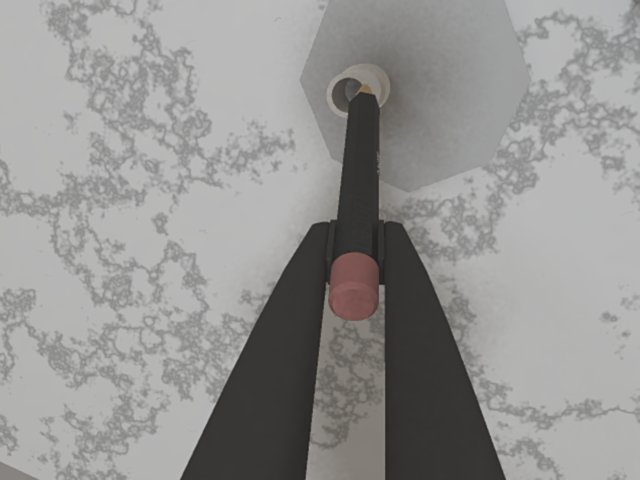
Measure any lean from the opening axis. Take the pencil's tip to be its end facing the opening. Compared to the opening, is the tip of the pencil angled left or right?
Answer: Left.
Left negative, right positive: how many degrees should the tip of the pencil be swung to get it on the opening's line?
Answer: 6°
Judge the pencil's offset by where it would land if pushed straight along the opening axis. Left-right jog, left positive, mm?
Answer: 7 mm
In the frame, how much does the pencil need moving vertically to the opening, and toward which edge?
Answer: 4 mm, toward the bottom edge
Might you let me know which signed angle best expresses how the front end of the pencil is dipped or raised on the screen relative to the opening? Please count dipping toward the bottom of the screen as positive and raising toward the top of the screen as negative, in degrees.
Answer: -18°
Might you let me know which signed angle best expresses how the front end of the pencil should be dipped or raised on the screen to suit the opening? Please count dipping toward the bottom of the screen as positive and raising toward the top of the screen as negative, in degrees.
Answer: +18°
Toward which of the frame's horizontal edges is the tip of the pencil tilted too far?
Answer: Toward the top edge
